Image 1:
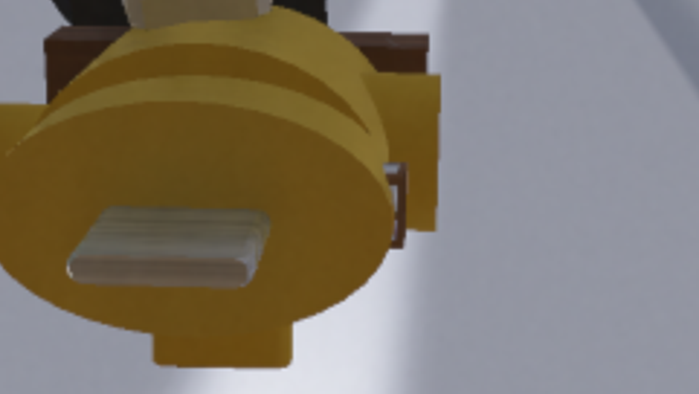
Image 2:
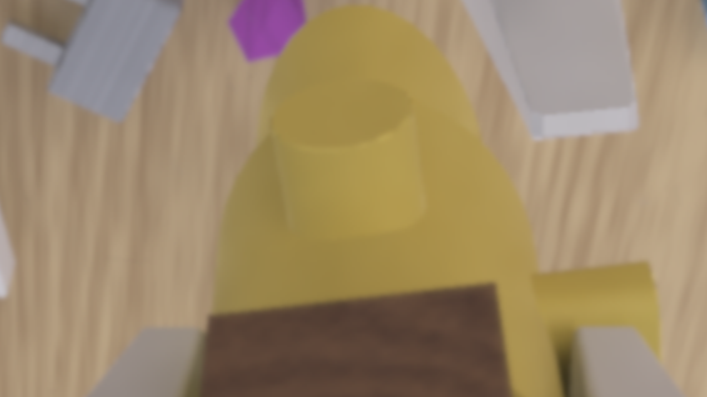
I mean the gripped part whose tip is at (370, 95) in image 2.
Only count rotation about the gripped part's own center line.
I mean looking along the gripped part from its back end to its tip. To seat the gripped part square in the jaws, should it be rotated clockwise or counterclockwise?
Clockwise
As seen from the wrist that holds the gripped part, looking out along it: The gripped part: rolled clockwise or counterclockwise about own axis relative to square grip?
Counterclockwise
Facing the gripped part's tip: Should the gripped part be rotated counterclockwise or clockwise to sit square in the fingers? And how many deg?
Counterclockwise, 6 degrees
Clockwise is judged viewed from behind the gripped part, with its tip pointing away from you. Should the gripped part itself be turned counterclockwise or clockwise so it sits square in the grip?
Clockwise
